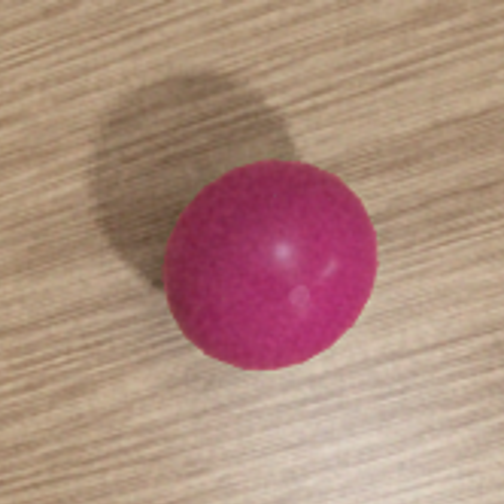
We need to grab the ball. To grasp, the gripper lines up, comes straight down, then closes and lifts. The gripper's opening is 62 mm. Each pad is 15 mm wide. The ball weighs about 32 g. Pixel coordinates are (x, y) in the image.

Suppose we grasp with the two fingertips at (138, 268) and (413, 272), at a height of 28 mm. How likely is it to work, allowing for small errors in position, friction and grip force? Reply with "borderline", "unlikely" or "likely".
likely
